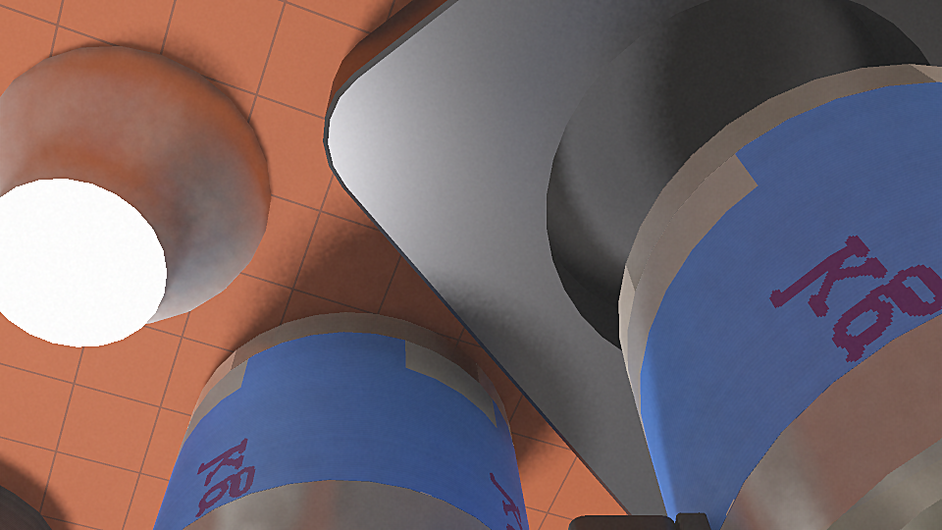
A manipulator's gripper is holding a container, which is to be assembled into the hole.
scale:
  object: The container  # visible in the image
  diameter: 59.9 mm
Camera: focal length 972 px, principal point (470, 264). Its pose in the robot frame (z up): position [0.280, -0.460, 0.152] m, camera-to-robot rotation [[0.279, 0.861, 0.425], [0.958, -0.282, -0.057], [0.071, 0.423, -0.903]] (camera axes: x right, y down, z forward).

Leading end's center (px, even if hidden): (852, 293)
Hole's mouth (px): (751, 200)
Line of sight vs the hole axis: 29.1°
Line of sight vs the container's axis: 35.8°
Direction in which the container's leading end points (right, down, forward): [-0.02, -0.45, 0.89]
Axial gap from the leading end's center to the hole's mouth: 26.2 mm
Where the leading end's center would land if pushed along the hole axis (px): (778, 215)
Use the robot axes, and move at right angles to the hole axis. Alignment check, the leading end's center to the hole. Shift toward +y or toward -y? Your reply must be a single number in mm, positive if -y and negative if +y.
3.6
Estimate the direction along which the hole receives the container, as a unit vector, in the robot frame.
[0.00, 0.00, -1.00]
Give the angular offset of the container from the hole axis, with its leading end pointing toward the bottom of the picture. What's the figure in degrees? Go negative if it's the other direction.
-1.9
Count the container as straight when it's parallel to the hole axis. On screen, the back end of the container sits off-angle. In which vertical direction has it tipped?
Down
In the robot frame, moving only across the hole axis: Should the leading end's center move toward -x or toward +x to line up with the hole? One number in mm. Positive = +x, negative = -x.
-3.7
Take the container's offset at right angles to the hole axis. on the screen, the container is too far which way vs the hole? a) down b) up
a
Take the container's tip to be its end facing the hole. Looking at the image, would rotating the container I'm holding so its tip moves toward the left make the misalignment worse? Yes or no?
No
